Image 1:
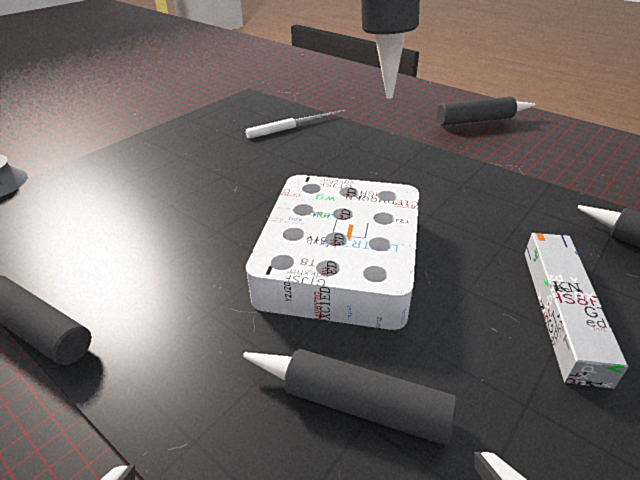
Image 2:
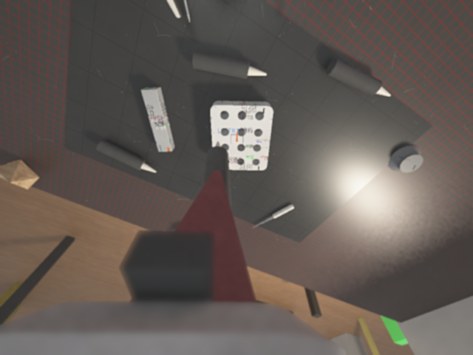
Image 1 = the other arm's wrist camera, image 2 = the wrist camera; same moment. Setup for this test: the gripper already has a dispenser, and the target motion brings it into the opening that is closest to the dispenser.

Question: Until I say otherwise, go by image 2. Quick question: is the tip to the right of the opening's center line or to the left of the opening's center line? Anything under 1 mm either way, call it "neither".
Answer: neither

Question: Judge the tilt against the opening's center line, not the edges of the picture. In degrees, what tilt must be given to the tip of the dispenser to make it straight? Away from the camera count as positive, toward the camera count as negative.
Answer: +3.1°

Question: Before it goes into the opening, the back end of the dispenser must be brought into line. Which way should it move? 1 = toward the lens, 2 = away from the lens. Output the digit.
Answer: 1

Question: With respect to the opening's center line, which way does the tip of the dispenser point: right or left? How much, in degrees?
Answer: 5.8° left

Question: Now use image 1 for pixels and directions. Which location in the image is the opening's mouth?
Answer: (375, 273)

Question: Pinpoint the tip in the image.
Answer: (389, 97)

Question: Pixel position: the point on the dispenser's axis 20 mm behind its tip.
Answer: (390, 38)

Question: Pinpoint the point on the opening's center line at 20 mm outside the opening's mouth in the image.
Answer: (378, 241)

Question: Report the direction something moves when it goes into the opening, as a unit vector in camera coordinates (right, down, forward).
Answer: [0.01, 0.78, 0.63]

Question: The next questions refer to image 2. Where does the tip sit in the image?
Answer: (218, 142)

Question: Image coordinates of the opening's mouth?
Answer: (224, 115)

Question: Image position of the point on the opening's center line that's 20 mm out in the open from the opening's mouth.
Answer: (223, 119)

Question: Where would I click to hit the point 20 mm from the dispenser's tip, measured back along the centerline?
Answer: (217, 153)

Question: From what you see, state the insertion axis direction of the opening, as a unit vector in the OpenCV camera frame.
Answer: [0.02, -0.56, 0.83]

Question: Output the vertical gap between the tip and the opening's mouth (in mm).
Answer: 87.5

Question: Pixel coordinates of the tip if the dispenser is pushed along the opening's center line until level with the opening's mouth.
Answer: (224, 115)

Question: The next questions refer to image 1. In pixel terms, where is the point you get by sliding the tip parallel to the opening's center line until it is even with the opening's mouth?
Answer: (374, 273)
